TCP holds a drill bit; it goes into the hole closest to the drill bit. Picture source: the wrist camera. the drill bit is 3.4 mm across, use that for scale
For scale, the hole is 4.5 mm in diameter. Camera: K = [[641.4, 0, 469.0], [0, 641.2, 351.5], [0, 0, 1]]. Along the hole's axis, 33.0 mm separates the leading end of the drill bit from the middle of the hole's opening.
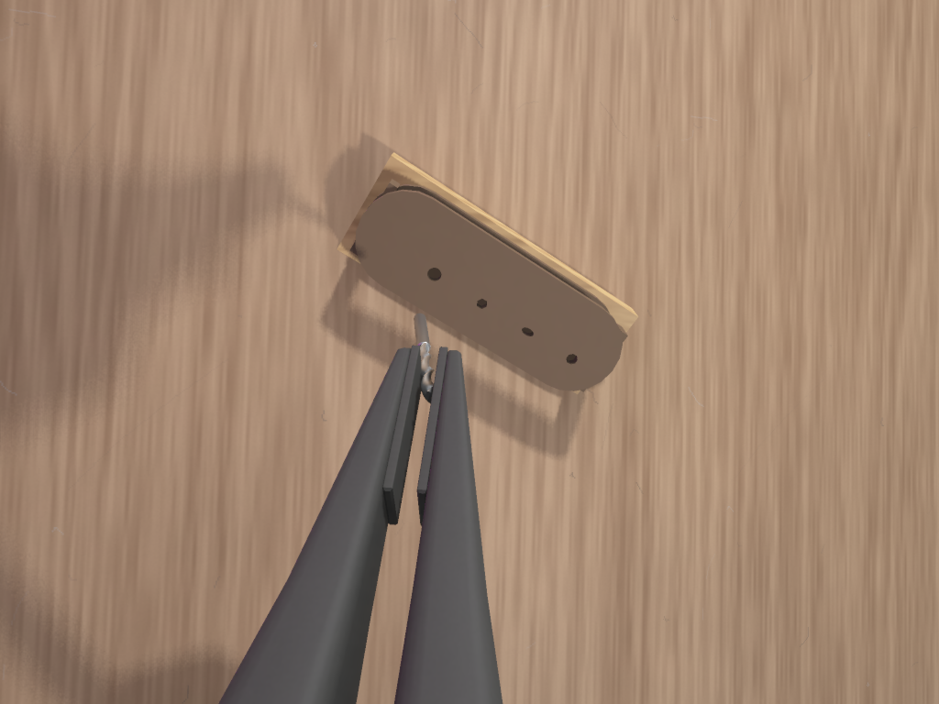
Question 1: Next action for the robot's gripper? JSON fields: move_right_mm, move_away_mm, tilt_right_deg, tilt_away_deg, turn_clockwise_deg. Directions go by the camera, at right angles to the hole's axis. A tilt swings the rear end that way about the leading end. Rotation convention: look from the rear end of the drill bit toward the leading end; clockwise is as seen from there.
{"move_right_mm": 2.2, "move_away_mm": -3.8, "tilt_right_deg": -6, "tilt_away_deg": 1, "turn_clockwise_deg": 0}

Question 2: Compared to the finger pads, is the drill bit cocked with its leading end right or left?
left

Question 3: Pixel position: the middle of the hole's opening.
(434, 274)

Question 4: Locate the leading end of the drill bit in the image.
(419, 318)

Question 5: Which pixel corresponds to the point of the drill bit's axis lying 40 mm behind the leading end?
(427, 379)

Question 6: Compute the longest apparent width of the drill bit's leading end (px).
12 px

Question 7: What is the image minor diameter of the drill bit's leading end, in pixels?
12 px

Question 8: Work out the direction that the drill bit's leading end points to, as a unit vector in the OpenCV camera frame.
[-0.12, -0.38, 0.92]

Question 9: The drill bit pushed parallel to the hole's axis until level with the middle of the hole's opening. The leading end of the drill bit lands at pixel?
(425, 284)

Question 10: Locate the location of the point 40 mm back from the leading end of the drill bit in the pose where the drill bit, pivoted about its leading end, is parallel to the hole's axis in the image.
(409, 380)

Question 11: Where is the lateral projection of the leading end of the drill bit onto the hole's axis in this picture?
(429, 307)

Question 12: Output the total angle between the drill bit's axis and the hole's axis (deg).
6 deg
